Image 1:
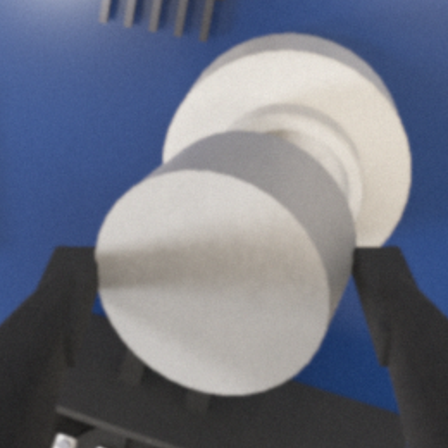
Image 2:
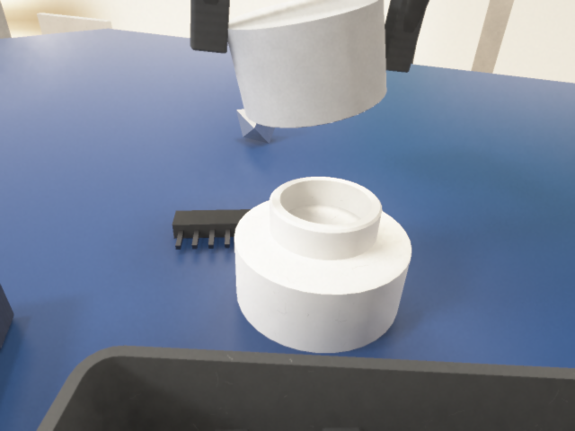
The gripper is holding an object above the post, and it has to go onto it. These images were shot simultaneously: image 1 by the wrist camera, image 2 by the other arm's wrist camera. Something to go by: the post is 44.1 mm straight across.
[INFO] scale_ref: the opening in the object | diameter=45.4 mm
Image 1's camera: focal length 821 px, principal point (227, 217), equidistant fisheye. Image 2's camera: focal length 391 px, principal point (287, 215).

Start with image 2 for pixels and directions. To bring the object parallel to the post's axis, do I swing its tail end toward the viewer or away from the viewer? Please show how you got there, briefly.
If it were straight, the object would be seen about 76° from end-on
It's seen about 71° from end-on
Its tail end leans 76 - 71 = 5° toward the viewer, so its leading end points away from the viewer
Answer: away
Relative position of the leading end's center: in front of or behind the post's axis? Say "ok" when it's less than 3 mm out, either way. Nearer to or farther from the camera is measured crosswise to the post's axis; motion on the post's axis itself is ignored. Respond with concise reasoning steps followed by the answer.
Image 2: leading end at (314, 98), post at (325, 200)
Image 1: leading end at (249, 234), post at (283, 193)
Let g be the gap along the axis, d the offset away from image 2's camera, and s the offset to the right in image 2
s ≈ -7.4 mm
In image 2 it looks 34.7 mm out along the axis: 0.88 g + 0.48 d + 0.01 s = 34.7
In image 1 it looks 10.1 mm out along the axis: 0.35 g - 0.89 d + 0.28 s = 10.1
Solving: g = 38.7 mm, d = 1.5 mm
Answer: ok
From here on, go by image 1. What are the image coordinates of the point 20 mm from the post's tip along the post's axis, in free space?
(280, 221)
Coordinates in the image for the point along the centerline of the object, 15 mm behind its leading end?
(228, 261)
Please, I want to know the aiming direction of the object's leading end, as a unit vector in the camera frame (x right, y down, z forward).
[0.32, -0.36, 0.88]
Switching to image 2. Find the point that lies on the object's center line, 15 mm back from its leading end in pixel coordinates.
(307, 53)
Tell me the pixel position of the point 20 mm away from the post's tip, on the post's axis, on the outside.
(330, 152)
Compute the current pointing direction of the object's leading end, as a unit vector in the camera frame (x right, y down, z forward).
[0.17, 0.81, 0.56]
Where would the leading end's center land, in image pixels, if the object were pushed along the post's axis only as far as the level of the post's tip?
(307, 196)
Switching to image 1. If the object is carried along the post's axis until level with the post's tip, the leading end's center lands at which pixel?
(261, 177)
